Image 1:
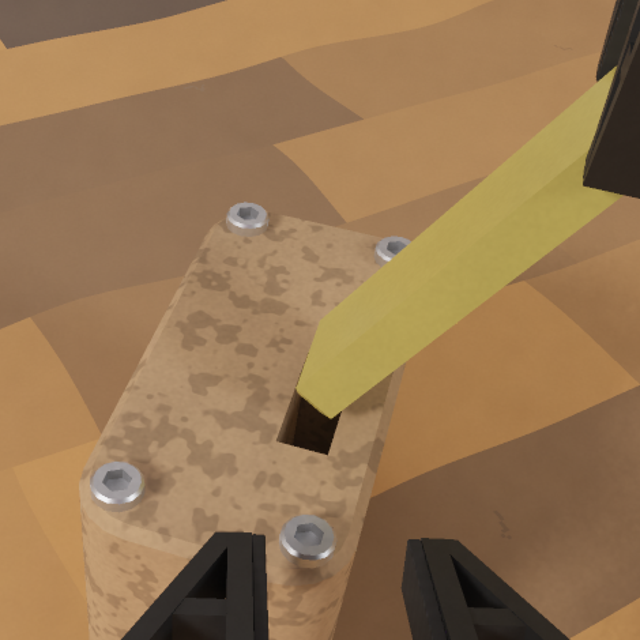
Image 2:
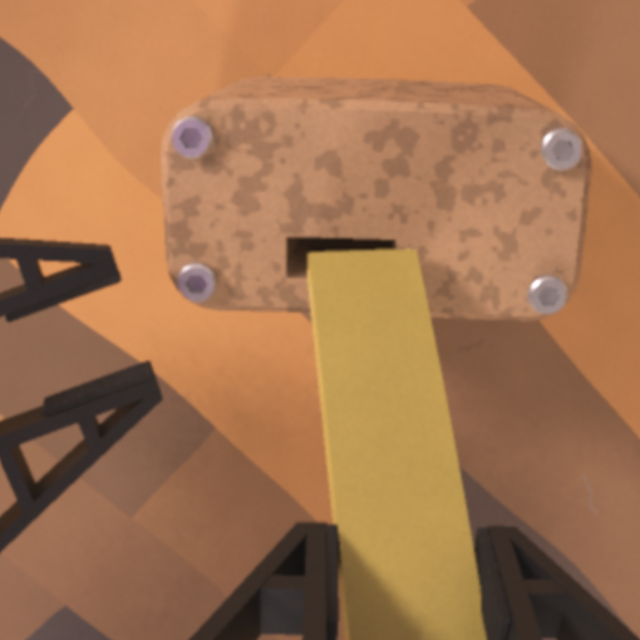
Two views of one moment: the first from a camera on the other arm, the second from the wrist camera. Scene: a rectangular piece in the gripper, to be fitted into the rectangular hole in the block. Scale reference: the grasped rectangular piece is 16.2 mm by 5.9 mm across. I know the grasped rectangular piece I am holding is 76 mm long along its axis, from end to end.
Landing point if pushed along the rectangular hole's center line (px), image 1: [318, 384]
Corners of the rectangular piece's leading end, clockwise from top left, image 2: [313, 252], [408, 249], [405, 266], [312, 269]
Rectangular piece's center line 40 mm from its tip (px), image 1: [572, 166]
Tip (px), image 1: [320, 371]

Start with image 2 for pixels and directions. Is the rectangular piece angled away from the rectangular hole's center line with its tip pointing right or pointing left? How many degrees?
Left, 10°

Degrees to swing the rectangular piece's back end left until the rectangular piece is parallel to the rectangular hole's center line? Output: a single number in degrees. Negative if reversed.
10
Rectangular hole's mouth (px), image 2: [340, 258]
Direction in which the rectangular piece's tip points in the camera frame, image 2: [-0.08, -0.87, 0.49]
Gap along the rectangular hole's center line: 0.2 cm
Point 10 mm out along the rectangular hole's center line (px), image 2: [338, 277]

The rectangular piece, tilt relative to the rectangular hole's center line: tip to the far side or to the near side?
Near side
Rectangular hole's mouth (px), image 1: [317, 401]
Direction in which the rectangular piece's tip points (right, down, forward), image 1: [-0.60, 0.52, 0.61]
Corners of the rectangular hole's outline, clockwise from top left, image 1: [308, 352], [356, 364], [327, 455], [275, 441]

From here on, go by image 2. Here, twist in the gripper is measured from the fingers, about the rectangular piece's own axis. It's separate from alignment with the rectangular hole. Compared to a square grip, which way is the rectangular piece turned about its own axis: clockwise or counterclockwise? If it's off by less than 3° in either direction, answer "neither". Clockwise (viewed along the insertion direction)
neither
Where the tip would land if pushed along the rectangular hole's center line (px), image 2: [360, 255]
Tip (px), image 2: [360, 259]

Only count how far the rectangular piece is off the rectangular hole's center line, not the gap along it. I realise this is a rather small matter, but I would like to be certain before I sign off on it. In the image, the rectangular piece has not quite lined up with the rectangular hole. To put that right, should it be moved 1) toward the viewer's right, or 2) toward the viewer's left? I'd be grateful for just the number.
2
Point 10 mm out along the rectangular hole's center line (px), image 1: [328, 345]

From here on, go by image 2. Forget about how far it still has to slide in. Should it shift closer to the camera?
No

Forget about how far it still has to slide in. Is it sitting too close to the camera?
Yes

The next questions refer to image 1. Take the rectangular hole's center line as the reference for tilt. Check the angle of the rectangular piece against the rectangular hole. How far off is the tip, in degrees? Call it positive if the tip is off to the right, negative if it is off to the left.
-34°

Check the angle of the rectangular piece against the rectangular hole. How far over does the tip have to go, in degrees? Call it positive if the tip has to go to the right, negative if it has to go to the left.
+34°
